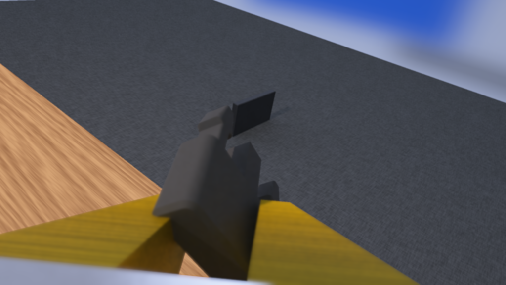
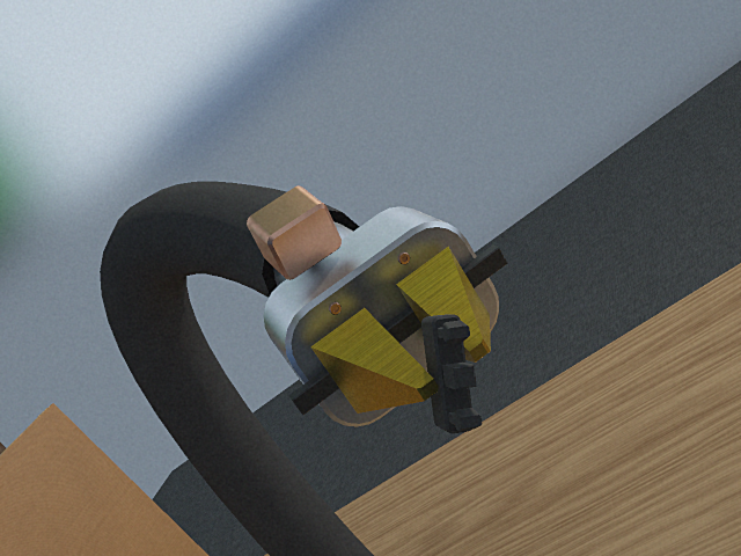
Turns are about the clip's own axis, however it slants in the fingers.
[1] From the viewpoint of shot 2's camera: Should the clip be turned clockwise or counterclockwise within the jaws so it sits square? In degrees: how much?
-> counterclockwise, 28.6°
